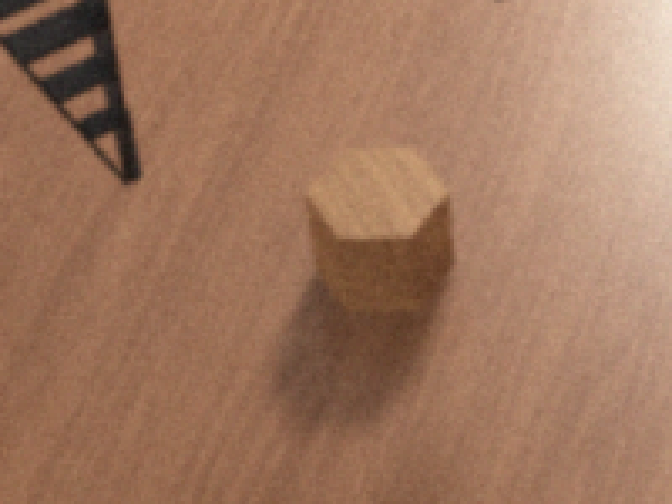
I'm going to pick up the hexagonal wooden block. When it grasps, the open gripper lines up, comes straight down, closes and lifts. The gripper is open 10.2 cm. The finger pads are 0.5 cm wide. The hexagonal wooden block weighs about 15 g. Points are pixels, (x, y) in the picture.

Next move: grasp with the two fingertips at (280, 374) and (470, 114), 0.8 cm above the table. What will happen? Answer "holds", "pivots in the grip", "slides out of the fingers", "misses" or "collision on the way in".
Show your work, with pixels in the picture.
Way in: clear.
The fingers overlap it by 1.9 cm from their tips.
Width at the pads: 3.5 cm
Once gripped, the pads press on it about 15° from head-on.
Weight: about 15 g
Center of mass: (381, 229), 0.2 cm horizontally from the middle of where it's gripped
The pads can hold that.
Answer: holds
